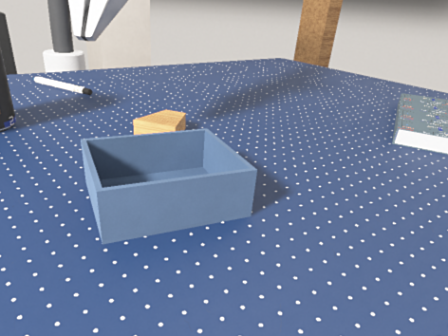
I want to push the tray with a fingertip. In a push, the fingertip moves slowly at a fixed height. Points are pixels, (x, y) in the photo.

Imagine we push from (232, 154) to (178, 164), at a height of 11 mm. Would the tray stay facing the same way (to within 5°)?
No
